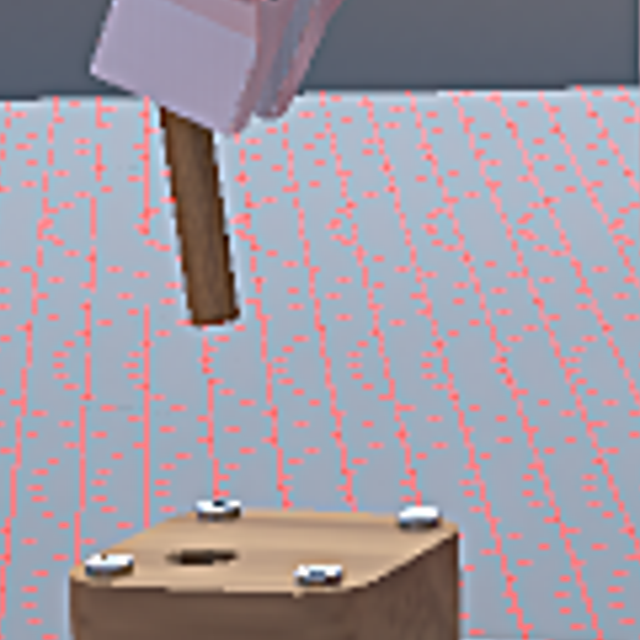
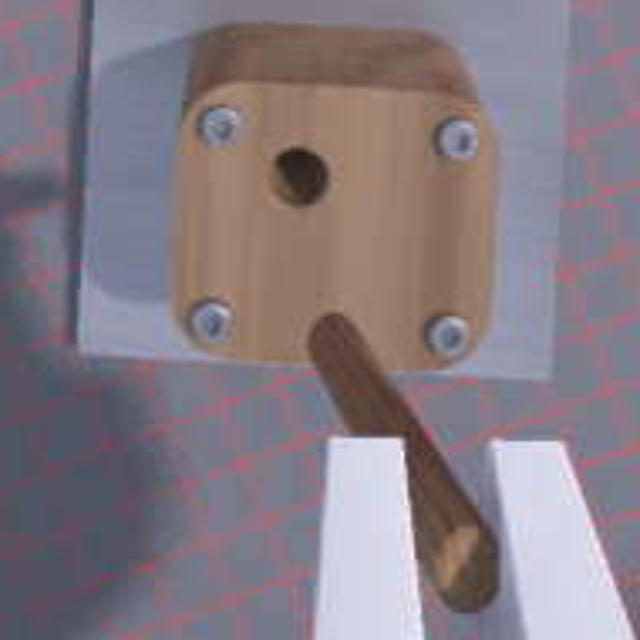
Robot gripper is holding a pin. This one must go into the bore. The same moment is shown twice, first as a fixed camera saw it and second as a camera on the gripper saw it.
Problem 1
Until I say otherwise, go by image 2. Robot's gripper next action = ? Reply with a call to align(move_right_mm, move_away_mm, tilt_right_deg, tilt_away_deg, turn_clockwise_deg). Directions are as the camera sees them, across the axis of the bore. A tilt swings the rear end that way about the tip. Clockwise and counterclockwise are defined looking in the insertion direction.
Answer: align(-2.1, -1.8, -13, 10, 0)
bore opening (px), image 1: (202, 556)
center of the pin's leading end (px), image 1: (215, 323)
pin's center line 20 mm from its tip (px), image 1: (190, 154)
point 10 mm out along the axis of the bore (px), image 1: (199, 473)
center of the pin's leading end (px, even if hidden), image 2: (332, 340)
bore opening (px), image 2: (297, 179)
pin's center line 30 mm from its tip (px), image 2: (440, 520)
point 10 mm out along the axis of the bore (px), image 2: (301, 226)
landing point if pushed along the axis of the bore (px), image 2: (315, 192)
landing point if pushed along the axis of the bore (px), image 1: (222, 552)
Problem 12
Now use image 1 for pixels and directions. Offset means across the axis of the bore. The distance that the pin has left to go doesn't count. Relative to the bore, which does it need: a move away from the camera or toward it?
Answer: toward
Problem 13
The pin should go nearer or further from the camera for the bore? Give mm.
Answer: Nearer, 1.6 mm.
